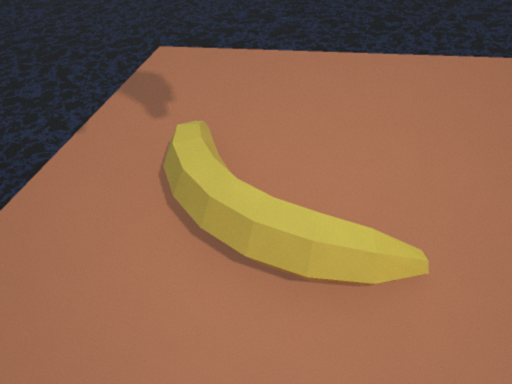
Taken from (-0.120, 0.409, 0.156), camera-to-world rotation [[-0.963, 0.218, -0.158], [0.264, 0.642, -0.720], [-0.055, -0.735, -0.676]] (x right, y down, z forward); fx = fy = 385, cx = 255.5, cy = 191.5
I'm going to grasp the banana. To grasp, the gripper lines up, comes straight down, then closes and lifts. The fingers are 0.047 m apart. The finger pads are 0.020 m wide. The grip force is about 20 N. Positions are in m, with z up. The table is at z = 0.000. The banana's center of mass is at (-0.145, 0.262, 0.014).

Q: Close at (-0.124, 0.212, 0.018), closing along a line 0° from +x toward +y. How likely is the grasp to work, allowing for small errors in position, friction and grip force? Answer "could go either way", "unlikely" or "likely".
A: could go either way

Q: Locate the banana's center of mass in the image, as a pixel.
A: (243, 200)
